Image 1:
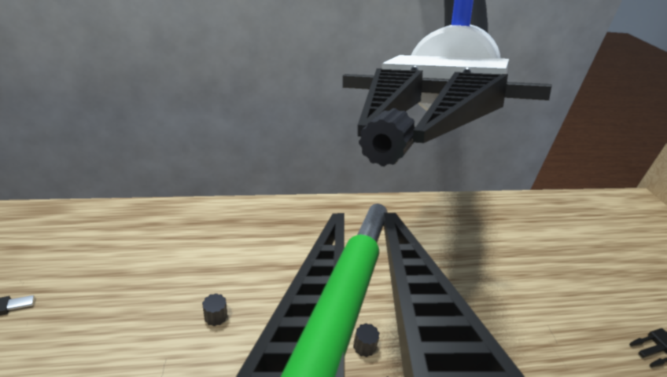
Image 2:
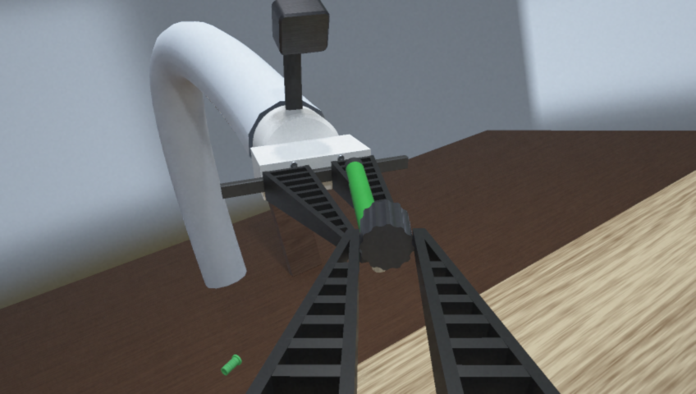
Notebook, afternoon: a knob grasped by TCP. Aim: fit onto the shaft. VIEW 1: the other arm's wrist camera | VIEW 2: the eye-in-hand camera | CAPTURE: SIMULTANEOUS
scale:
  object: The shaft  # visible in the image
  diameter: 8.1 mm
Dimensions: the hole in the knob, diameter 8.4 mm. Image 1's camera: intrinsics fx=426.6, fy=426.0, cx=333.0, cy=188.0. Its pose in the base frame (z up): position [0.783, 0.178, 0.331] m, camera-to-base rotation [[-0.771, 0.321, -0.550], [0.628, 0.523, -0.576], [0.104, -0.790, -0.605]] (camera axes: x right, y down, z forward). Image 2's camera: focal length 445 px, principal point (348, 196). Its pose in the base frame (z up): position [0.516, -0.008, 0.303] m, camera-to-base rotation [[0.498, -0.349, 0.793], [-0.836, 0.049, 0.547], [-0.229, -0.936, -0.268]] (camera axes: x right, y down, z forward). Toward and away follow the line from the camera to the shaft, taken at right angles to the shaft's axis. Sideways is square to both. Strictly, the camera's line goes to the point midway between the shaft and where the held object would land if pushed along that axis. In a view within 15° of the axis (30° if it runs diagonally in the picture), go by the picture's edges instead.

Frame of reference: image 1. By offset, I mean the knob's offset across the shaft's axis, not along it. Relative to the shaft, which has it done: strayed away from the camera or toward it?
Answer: toward
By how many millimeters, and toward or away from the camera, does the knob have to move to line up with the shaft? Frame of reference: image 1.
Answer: 26 mm away from the camera.
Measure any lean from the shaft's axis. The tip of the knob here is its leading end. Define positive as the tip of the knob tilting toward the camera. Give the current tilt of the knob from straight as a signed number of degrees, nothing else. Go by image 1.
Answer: -5
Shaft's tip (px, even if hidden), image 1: (378, 211)
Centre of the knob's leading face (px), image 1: (382, 143)
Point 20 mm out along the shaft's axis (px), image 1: (385, 193)
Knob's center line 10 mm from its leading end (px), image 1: (388, 136)
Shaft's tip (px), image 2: (380, 266)
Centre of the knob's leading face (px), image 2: (384, 221)
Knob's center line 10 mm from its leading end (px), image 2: (385, 234)
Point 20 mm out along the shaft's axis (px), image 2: (388, 295)
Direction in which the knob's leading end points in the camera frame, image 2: [0.04, -0.44, 0.90]
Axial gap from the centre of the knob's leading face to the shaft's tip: 7 mm
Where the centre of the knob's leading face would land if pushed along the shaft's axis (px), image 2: (382, 213)
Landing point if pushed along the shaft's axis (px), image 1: (379, 148)
